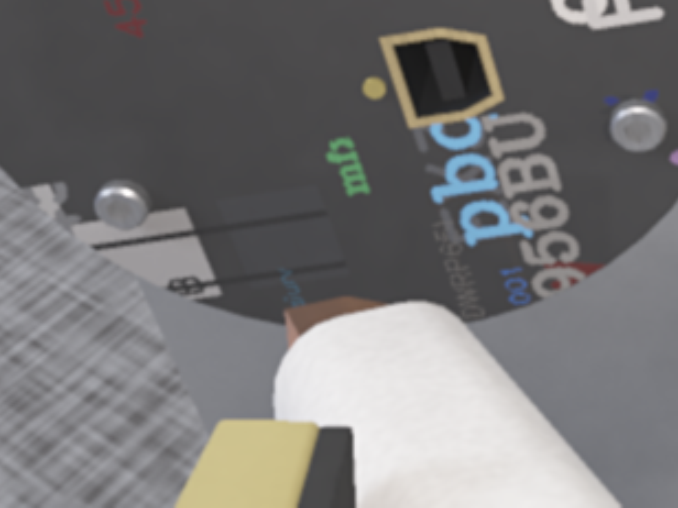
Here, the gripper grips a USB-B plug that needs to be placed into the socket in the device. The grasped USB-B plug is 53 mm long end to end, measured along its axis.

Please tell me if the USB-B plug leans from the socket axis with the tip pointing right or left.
Left
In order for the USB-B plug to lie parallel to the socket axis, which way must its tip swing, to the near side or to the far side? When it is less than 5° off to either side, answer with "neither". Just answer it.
Near side
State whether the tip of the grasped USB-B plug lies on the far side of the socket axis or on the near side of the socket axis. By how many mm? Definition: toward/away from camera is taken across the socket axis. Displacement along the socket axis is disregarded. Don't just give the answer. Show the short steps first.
Tip at [340, 351], socket at [444, 75]
Gap along the axis ≈ 31.7 mm
Pushed straight in, it lands at [408, 93]
Its miss has a component of 24.9 px to the far side
Scale that way ≈ 8.98 px/mm
Offset = 24.9 / 8.98 = 2.8 mm
Answer: Far side, 2.8 mm
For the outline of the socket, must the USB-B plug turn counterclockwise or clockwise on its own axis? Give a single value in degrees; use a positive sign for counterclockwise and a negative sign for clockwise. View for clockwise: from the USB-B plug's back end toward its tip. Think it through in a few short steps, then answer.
Across its tip, its midline runs from [289, 362] to [389, 340]
Matched to the socket, that would run from [291, 372] to [387, 330]
So it's rolled about 12° clockwise
Answer: +12
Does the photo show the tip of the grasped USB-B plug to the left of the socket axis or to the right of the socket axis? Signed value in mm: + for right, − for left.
-2.8
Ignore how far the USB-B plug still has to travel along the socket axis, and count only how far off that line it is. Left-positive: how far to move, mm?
-2.8 mm
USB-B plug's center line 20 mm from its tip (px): [409, 466]
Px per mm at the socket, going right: 11.0
